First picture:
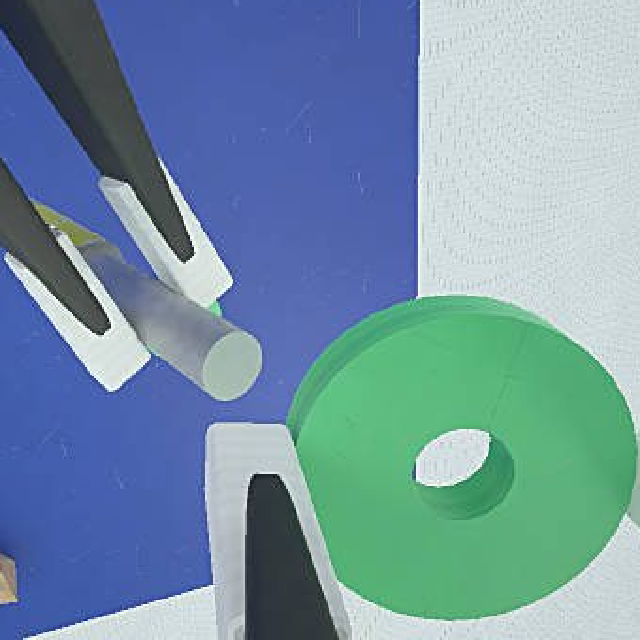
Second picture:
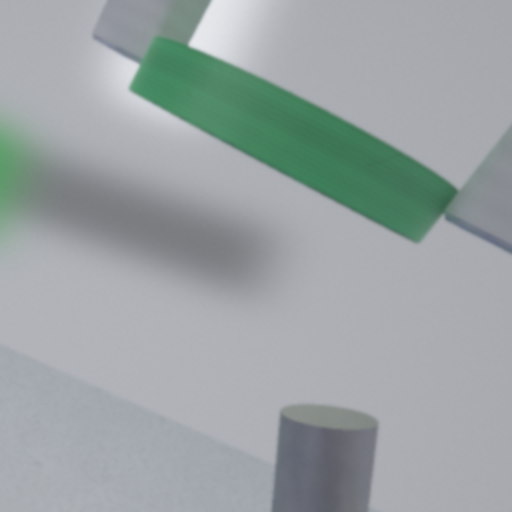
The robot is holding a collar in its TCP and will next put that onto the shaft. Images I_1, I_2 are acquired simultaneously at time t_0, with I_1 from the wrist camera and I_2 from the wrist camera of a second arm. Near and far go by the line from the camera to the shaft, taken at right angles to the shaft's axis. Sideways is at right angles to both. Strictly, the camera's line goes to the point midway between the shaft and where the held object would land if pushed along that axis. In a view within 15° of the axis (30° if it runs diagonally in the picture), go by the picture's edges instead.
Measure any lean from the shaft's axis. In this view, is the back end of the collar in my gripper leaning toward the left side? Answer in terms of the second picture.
No
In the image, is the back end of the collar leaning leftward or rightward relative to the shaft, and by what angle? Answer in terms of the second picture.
Rightward, 29°
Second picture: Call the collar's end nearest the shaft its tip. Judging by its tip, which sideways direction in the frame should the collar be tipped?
Right
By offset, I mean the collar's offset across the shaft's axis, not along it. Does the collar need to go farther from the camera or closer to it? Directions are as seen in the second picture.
Closer to the camera, by 2 mm.
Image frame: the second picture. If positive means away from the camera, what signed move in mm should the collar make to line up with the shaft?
-2 mm
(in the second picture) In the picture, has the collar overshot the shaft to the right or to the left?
It has overshot to the left.
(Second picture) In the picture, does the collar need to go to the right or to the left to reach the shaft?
It needs to go to the right.
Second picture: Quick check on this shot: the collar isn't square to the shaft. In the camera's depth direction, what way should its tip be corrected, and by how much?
Toward the camera, 5°
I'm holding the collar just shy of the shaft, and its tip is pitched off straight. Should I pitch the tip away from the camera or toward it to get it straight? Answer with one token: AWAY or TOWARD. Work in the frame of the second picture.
TOWARD
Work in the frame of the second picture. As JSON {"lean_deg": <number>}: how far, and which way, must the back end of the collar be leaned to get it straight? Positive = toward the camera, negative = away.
{"lean_deg": -5}
